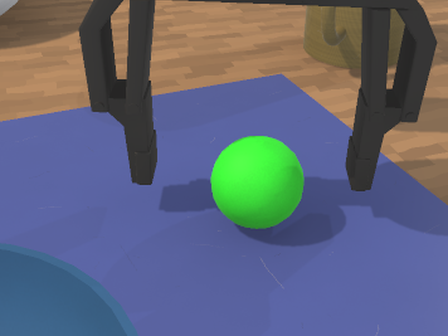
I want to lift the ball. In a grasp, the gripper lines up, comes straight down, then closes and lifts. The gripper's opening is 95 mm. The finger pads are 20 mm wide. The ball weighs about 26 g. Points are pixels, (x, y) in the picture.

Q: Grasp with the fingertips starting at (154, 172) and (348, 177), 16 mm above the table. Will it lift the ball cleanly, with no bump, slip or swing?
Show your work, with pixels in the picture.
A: Way in: clear.
The fingers overlap it by 27 mm from their tips.
Width at the pads: 42 mm
Once gripped, the pads press on it about 10° from head-on.
Weight: about 26 g
Center of mass: (257, 181), 13 mm horizontally from the middle of where it's gripped
The pads can hold that.
Answer: Yes.
